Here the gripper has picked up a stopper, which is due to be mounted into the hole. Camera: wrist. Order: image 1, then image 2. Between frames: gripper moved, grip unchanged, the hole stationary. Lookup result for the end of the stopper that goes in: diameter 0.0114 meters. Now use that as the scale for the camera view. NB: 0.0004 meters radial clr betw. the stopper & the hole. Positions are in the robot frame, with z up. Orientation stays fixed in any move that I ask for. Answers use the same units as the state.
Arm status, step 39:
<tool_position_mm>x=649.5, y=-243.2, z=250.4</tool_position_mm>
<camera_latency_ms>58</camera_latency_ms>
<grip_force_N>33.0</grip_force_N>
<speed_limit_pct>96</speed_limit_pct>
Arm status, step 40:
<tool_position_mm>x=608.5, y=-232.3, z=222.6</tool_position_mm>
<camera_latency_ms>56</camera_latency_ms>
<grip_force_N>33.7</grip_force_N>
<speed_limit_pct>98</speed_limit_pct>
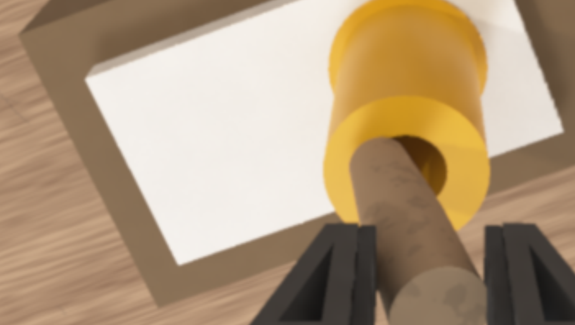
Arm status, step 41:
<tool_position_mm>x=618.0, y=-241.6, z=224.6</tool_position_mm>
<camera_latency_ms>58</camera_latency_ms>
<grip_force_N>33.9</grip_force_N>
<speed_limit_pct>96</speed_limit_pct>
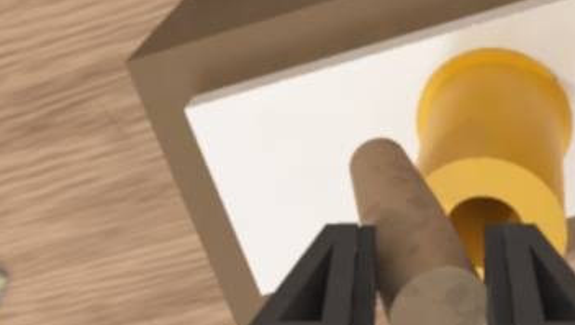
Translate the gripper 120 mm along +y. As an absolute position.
x=618.0, y=-121.6, z=224.6
